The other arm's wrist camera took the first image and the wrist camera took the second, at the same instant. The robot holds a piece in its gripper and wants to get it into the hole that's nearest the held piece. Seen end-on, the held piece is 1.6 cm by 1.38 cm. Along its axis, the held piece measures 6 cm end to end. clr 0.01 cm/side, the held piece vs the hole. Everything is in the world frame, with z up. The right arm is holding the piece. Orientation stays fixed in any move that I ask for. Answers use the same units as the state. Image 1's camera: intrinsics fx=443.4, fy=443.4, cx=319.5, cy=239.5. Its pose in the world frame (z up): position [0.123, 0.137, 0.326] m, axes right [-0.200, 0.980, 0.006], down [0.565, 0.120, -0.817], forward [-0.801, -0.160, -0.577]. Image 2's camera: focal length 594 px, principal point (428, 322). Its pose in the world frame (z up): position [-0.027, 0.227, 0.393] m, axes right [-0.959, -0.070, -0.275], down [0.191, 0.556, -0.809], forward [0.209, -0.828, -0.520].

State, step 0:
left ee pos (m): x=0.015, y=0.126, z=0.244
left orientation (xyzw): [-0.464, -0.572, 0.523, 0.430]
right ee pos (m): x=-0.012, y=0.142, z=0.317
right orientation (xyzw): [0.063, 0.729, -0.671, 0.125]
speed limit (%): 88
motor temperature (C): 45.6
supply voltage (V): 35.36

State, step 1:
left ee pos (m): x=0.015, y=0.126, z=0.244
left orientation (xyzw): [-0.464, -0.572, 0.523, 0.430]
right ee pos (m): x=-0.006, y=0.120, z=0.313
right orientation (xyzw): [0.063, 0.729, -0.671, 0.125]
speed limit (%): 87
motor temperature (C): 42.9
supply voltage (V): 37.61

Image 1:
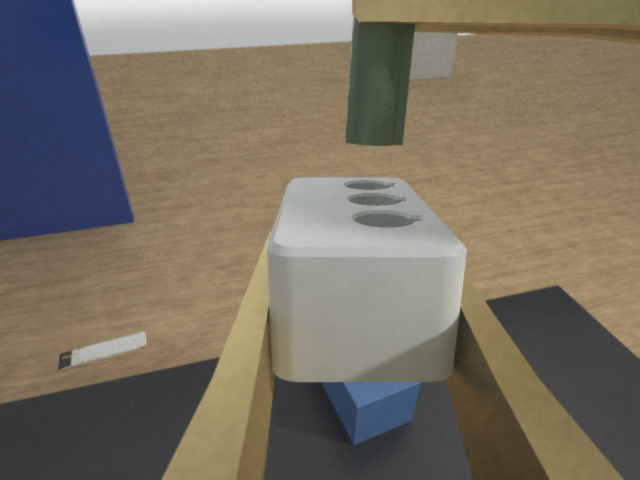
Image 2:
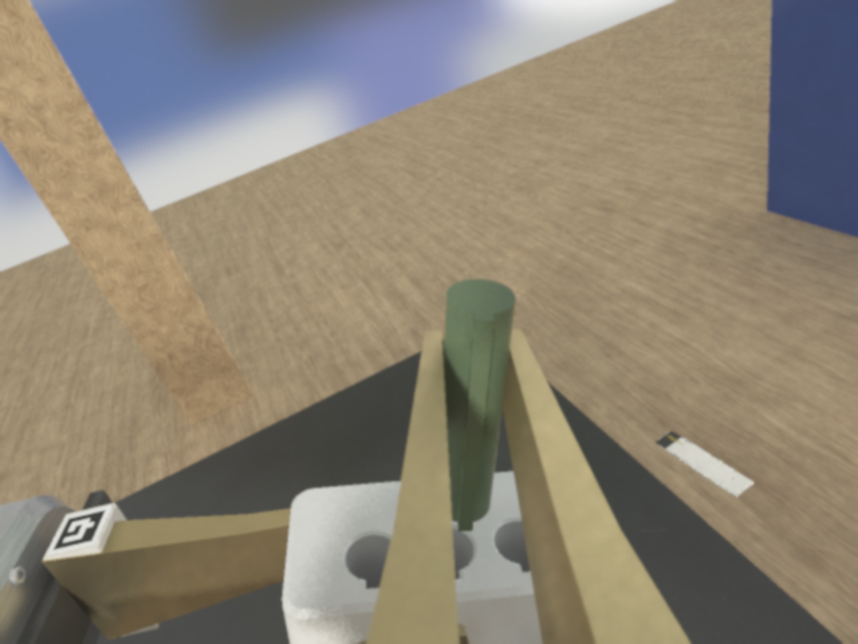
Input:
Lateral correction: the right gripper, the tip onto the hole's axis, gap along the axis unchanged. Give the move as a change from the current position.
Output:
x=0.003, y=0.002, z=0.001
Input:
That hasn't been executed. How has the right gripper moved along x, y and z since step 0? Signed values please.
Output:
x=0.006, y=-0.022, z=-0.004
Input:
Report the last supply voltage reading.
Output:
37.61 V
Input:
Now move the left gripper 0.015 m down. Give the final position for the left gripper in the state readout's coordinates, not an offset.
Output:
x=0.015, y=0.126, z=0.229
